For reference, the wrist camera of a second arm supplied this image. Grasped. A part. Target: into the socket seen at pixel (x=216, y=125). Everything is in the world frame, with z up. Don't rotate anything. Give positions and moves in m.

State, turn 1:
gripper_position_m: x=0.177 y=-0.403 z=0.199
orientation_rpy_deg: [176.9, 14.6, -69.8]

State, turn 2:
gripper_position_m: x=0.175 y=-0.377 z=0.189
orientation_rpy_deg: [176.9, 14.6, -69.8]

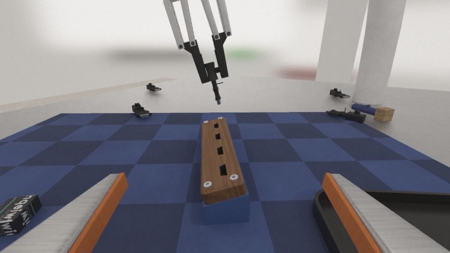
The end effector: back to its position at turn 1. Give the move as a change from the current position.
x=0.002 y=-0.026 z=0.010
